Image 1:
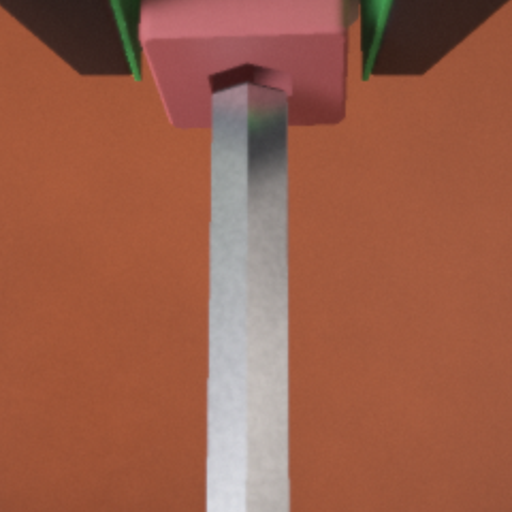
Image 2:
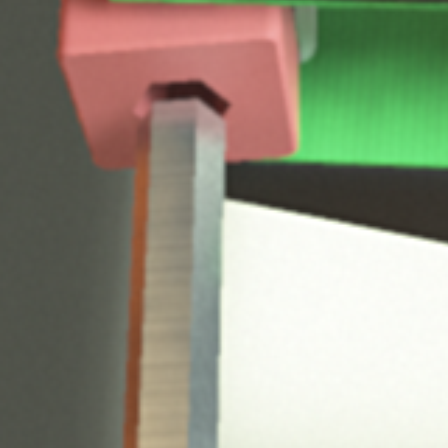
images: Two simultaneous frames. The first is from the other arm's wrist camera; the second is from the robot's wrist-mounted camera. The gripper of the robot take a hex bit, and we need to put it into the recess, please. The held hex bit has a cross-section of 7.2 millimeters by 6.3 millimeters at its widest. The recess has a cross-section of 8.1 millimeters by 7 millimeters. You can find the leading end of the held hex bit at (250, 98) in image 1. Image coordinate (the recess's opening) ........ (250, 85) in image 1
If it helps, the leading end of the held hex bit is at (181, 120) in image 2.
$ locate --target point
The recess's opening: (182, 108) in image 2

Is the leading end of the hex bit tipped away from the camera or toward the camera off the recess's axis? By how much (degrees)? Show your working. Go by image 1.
Leading end at (250, 98)
30 mm back along its center line: (249, 447)
If it were straight, that would be at (248, 447)
The difference has a component of 0.0 px toward the camera
At about 1.3 px/mm, that's 0.0 / 1.3 = 0.0 mm
Its tail end leans asin(0.0 / 30) = 0° that way
Final answer: 0 degrees
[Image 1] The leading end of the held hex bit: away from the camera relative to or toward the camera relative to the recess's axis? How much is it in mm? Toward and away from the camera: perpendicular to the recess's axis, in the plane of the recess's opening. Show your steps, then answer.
Image 1: leading end at (250, 98), recess at (250, 85)
Image 2: leading end at (181, 120), recess at (182, 108)
Let g be the gap along the axis, d the offset away from image 1's camera, and s the offset to the right in image 1
s ≈ 0.0 mm
In image 1 it looks 1.1 mm out along the axis: 0.89 g + 0.45 d = 1.1
In image 2 it looks -0.1 mm across the axis (right is positive): -1.0 d + 0.1 s = -0.1
Solving: g = 1.2 mm, d = 0.1 mm
Final answer: Away, 0.1 mm
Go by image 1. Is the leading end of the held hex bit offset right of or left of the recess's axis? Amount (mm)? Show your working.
Leading end at (250, 98), recess at (250, 85)
Gap along the axis ≈ 1.2 mm
Pushed straight in, it lands at (251, 86)
Its miss has a component of 0.3 px right
Scale that way ≈ 11.57 px/mm
Offset = 0.3 / 11.57 = 0.0 mm
Final answer: 0.0 mm
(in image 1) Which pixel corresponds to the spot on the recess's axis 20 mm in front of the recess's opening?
(249, 310)
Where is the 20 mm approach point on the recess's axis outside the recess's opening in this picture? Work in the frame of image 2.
(175, 322)
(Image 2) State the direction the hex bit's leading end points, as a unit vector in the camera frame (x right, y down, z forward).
[0.03, -0.92, 0.40]
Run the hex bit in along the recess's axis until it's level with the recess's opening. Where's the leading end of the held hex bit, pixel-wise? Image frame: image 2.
(181, 108)
